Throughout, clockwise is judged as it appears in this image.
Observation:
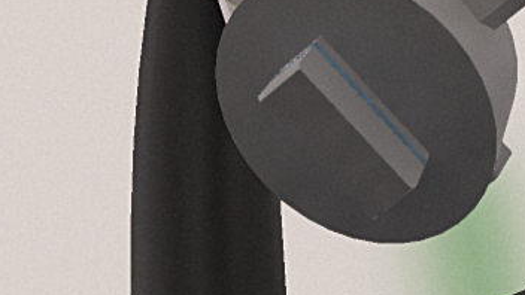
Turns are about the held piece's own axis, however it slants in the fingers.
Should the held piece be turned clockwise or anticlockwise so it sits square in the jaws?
anticlockwise

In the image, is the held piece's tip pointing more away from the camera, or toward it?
toward

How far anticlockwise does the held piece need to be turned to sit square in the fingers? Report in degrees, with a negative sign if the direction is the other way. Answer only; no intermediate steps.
6
